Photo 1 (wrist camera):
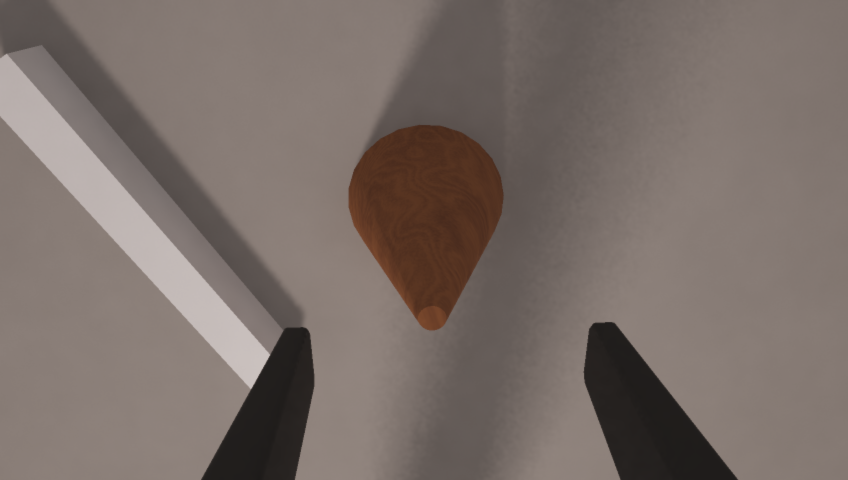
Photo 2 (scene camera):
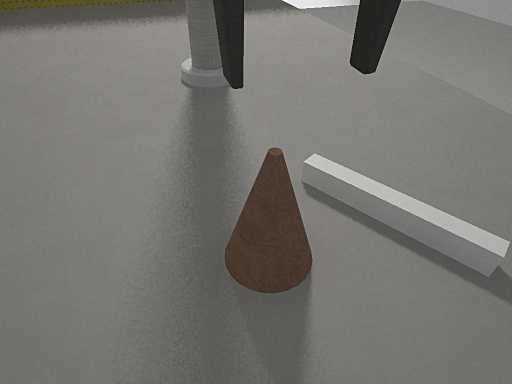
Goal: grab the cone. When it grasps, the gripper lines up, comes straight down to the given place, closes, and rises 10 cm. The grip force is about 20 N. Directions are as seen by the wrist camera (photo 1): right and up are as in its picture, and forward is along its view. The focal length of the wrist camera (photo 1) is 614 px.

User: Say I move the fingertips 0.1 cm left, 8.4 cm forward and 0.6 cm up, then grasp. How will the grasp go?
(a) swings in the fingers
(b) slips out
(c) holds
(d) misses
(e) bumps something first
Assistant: c

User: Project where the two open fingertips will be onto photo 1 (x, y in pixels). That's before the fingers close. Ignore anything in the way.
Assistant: [354, 290] and [517, 288]

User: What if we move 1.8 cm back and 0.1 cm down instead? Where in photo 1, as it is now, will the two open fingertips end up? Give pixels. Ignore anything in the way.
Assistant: [293, 383] and [613, 377]

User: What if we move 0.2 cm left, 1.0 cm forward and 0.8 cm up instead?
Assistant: [310, 309] and [562, 305]

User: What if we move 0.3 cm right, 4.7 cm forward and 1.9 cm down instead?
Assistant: [354, 391] and [551, 388]
